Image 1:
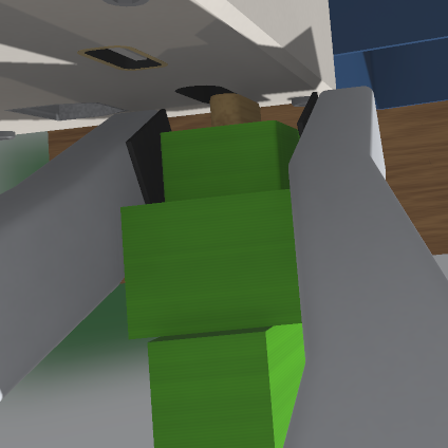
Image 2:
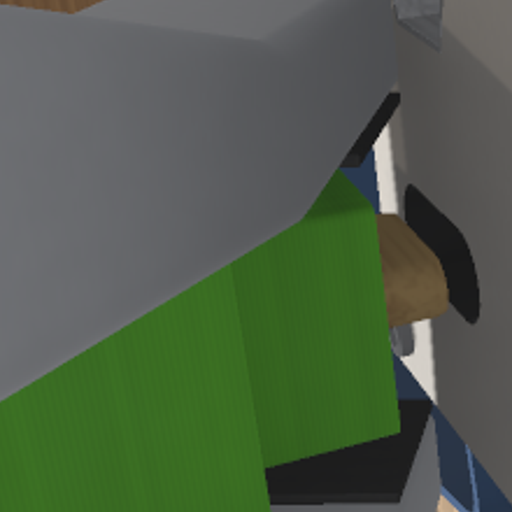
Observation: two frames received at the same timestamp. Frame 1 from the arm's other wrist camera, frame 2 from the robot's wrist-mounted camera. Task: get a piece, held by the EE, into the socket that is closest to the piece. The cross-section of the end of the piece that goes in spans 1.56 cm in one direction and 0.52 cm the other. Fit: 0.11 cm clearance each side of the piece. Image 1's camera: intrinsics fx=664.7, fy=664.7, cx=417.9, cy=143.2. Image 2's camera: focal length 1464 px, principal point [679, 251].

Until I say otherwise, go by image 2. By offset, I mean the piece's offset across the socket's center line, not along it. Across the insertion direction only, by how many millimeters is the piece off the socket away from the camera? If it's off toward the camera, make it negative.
+5 mm

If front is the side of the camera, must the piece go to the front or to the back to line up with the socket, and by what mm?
To the front, 5 mm.
